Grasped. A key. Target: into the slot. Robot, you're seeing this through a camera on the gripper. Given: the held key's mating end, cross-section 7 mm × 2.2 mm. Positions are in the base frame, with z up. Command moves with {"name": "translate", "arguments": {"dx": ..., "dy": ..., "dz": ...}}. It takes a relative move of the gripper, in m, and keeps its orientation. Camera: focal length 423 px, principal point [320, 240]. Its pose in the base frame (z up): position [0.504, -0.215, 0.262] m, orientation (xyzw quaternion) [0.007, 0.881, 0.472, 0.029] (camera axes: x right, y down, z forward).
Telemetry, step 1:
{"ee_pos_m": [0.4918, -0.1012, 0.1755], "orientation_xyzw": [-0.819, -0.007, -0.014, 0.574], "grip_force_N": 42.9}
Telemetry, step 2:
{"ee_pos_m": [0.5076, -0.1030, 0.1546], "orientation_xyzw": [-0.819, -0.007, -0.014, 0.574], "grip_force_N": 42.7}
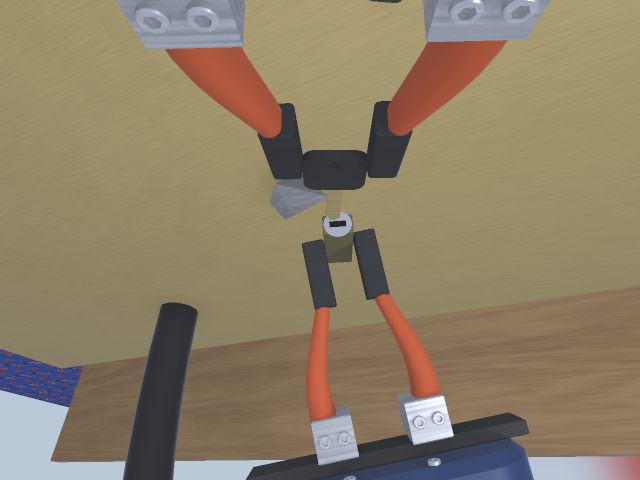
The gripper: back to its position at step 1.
{"name": "translate", "arguments": {"dx": -0.0158, "dy": 0.0018, "dz": 0.0209}}
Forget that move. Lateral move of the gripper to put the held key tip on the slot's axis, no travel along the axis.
{"name": "translate", "arguments": {"dx": -0.0025, "dy": 0.0004, "dz": 0.0021}}
